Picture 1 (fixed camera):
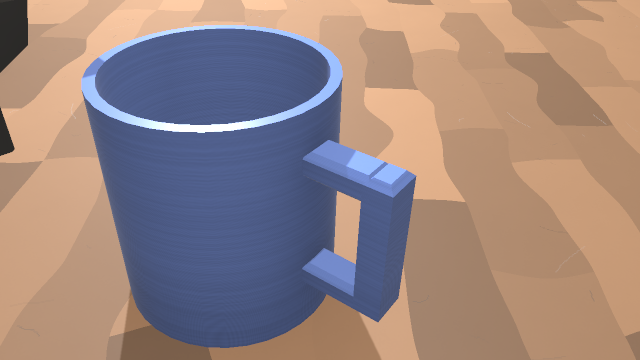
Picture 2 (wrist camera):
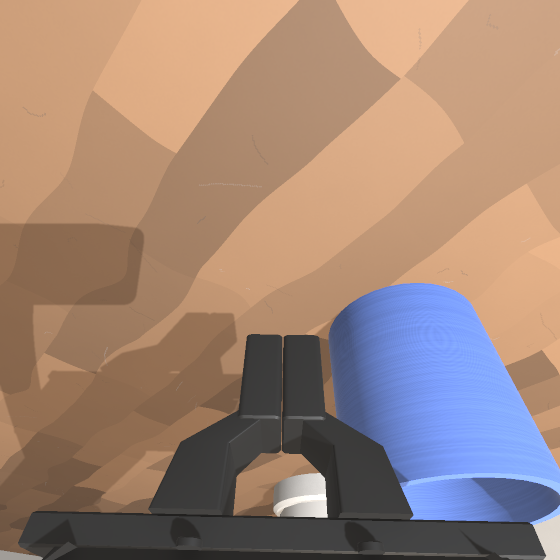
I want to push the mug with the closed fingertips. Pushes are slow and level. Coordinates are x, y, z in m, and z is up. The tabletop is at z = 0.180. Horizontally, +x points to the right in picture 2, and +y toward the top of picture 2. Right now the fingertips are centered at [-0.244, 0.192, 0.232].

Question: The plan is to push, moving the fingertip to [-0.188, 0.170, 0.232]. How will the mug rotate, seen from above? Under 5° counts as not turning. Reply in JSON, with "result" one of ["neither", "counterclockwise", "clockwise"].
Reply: {"result": "clockwise"}
